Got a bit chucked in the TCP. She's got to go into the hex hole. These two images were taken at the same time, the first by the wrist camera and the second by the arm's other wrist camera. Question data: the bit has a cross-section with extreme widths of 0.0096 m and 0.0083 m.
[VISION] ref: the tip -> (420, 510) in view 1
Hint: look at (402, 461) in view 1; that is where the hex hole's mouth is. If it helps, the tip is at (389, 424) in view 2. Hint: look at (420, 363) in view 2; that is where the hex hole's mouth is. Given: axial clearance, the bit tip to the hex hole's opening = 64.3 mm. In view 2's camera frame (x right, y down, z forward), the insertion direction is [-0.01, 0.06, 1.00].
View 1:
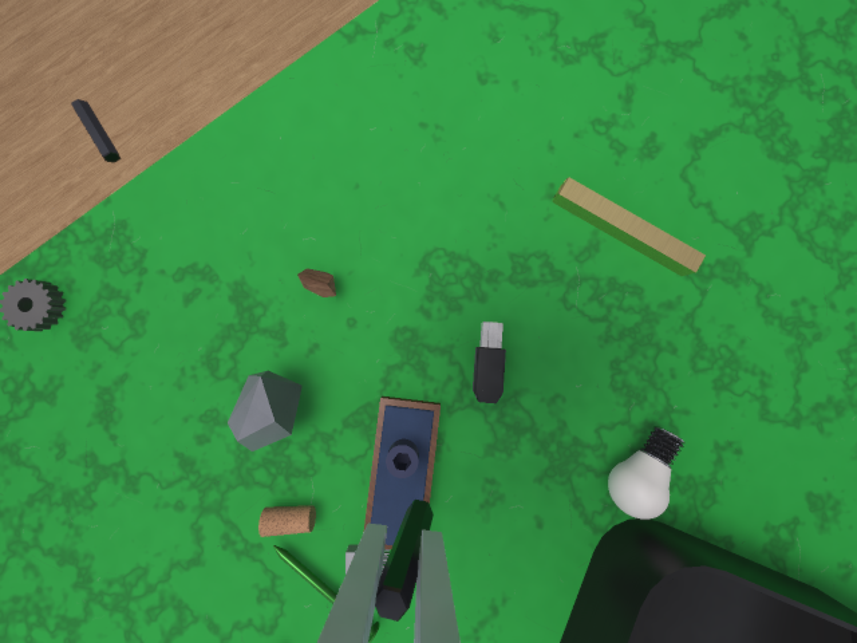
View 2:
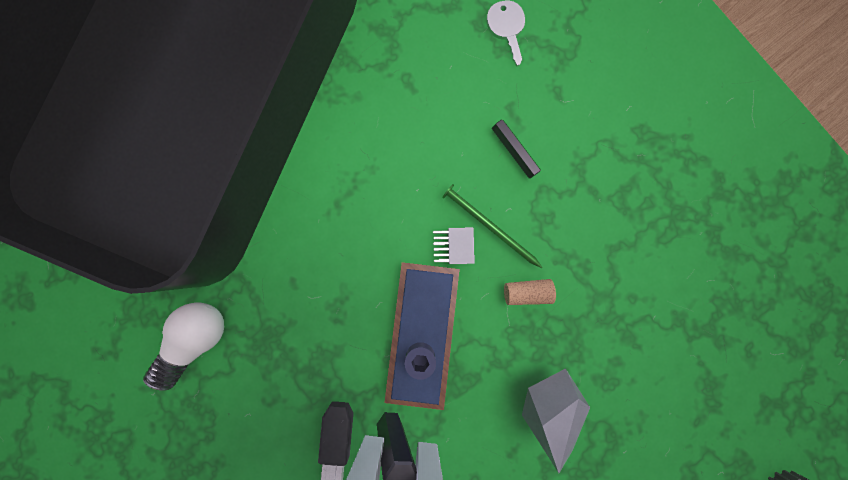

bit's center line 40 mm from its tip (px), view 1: (390, 602)
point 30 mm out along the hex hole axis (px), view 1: (397, 483)
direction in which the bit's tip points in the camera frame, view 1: [0.16, -0.04, 0.99]
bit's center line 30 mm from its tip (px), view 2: (397, 461)
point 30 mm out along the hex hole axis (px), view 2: (420, 382)
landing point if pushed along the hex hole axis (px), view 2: (400, 369)
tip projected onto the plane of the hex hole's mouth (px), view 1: (422, 455)
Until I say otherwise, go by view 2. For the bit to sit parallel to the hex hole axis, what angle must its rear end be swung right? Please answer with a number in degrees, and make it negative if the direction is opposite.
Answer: -9
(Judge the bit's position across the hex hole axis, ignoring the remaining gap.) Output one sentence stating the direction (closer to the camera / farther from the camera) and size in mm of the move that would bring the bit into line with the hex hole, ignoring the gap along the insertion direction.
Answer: Move it 4.6 mm closer to the camera.
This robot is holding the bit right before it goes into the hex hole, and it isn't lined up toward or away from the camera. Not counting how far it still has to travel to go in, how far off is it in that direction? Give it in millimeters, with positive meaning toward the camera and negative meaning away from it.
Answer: -4.6 mm
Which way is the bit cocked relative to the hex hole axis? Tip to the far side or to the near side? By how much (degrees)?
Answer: far side, 7°
